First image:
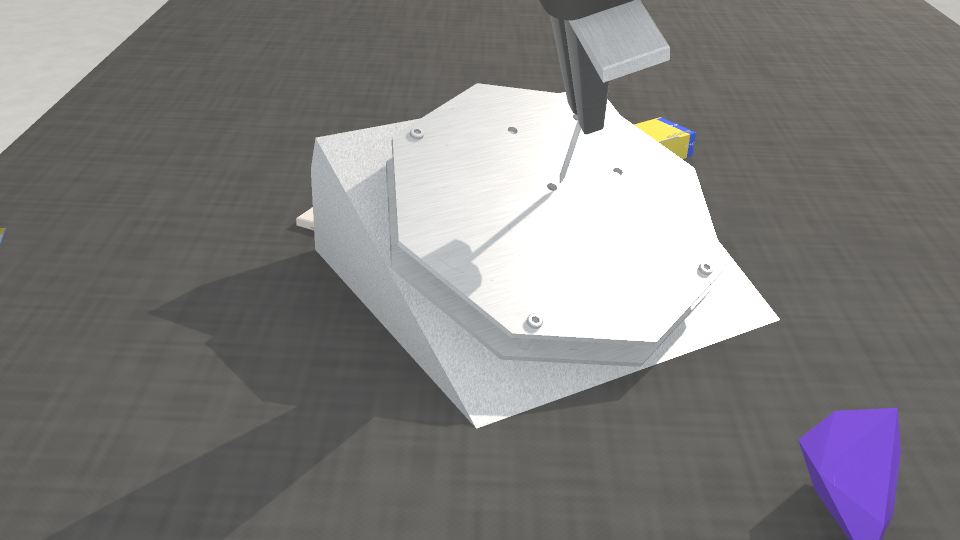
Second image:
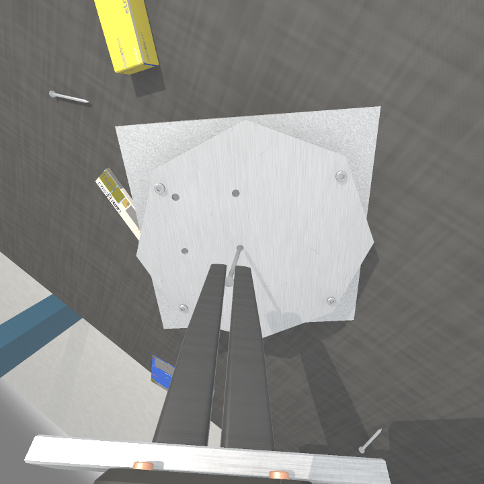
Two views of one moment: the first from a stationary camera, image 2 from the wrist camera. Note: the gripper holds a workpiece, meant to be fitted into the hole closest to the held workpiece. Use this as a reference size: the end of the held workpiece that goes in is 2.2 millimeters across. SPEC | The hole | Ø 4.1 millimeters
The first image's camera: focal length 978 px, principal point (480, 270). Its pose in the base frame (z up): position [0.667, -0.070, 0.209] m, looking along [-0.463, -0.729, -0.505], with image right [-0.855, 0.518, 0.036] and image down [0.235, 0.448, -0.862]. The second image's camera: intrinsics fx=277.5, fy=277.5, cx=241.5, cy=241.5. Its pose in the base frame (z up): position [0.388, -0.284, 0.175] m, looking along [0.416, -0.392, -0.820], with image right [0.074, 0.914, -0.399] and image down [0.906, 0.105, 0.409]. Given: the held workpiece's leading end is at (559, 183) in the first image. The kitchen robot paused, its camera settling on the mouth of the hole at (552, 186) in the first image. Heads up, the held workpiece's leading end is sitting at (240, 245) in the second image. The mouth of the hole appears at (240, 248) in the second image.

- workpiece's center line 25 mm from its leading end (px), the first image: (577, 131)
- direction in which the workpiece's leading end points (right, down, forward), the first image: [-0.20, 0.71, 0.68]
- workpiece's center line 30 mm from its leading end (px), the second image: (232, 271)
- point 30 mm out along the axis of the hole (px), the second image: (239, 275)
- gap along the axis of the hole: 1.9 mm
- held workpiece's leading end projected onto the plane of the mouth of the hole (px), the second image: (240, 243)
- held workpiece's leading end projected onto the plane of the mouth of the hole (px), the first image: (558, 186)
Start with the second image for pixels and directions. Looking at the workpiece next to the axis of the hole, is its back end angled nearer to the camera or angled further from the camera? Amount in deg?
nearer, 1°
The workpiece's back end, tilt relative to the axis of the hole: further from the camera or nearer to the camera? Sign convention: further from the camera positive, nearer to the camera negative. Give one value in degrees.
-1
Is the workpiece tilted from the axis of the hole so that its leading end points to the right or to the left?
right
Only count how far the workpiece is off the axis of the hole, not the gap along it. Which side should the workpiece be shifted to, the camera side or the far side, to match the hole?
The far side, 2.8 mm.
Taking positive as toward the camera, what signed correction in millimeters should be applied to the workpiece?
-2.8 mm
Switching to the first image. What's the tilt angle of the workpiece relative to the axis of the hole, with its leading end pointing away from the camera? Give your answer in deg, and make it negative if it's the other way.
-6
